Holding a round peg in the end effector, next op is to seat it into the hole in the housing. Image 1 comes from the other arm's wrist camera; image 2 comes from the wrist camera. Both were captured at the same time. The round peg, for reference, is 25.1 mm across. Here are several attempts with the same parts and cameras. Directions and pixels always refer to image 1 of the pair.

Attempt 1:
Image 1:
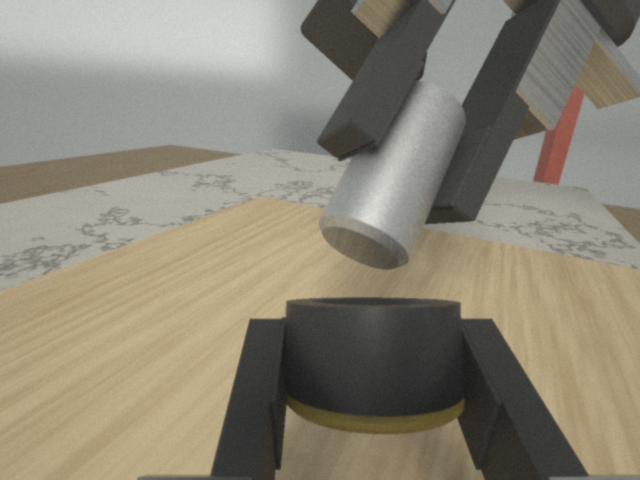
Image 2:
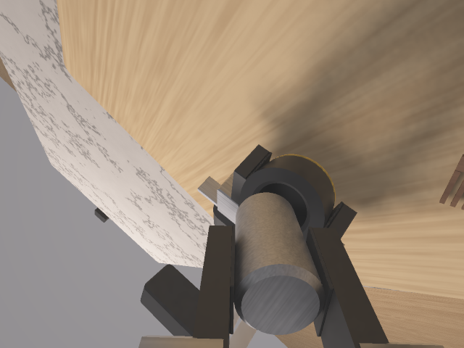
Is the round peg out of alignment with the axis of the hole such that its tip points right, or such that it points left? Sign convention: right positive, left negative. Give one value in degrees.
-24
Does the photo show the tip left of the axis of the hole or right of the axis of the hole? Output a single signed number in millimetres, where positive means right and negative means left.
-2.7
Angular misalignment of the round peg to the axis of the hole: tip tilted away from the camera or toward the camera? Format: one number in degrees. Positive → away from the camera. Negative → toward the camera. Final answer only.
-17
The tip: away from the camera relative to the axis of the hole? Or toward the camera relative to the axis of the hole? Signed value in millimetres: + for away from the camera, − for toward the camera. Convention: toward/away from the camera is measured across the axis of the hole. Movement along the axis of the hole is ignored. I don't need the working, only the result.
1.2
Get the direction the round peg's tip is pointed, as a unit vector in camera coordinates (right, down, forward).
[-0.43, 0.85, -0.31]
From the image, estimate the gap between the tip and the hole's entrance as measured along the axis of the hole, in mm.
13.0

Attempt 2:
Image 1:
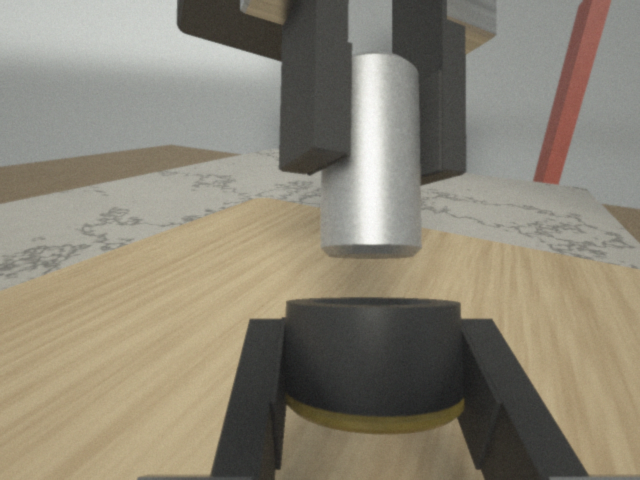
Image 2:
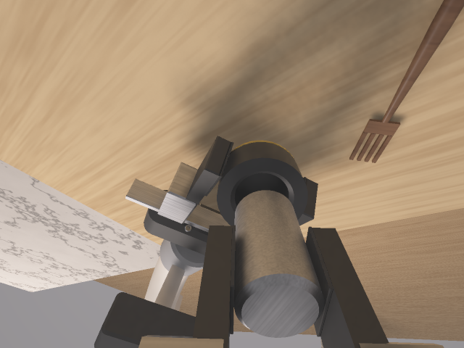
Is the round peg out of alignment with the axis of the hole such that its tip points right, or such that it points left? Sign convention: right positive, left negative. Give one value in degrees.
0
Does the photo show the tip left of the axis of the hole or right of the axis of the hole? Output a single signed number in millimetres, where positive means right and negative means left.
0.1
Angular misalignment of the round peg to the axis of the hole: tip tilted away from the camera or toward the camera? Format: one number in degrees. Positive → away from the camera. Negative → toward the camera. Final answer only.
0
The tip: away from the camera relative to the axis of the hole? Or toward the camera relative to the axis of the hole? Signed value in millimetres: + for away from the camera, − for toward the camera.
-0.1
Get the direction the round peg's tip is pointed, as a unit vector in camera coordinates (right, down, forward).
[-0.01, 0.99, -0.10]
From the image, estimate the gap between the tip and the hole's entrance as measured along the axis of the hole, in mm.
11.1

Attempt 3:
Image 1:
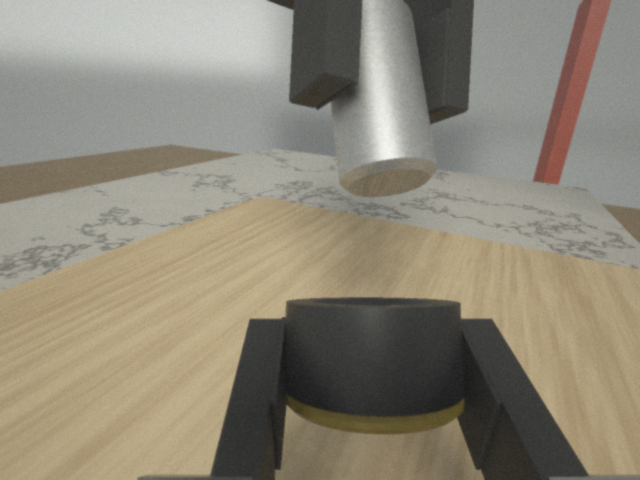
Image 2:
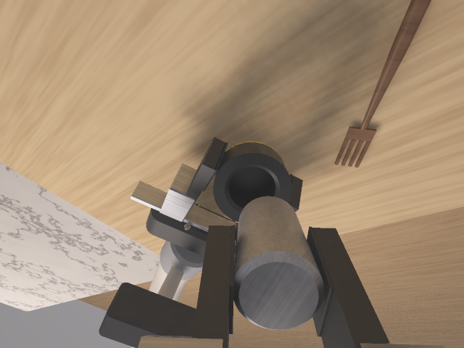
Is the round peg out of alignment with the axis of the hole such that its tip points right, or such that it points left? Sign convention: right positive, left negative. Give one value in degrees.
6
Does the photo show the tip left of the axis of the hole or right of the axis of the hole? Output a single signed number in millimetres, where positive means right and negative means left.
4.9
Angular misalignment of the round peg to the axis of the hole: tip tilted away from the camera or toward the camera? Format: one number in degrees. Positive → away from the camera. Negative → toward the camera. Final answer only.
-4
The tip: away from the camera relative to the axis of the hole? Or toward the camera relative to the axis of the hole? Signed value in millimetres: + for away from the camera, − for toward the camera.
2.3
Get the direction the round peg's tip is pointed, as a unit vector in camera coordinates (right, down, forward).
[0.10, 0.98, -0.19]
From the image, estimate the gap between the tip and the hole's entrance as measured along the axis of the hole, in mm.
29.9

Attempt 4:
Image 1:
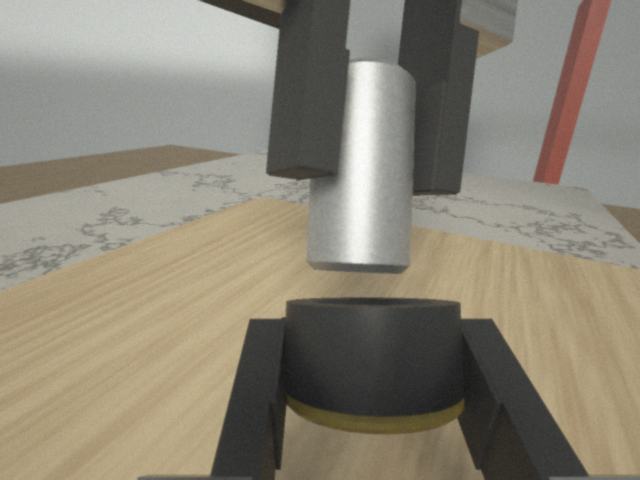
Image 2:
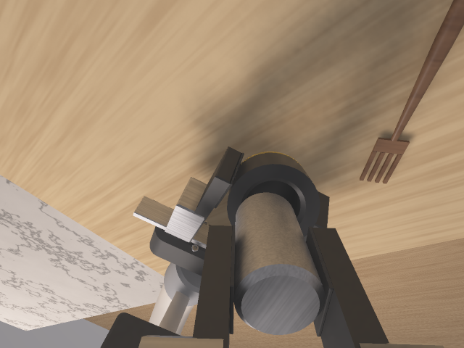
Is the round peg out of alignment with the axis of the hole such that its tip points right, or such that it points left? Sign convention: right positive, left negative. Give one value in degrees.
-3
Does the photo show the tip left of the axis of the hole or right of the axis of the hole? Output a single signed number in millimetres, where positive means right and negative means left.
-3.2
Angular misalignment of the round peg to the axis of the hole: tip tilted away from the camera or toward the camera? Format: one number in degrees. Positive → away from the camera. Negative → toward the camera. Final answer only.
2
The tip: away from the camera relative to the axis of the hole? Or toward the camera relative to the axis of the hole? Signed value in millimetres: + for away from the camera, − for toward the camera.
-3.0
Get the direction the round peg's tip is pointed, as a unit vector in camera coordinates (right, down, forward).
[-0.05, 1.00, -0.07]
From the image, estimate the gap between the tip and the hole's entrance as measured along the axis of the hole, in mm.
7.2
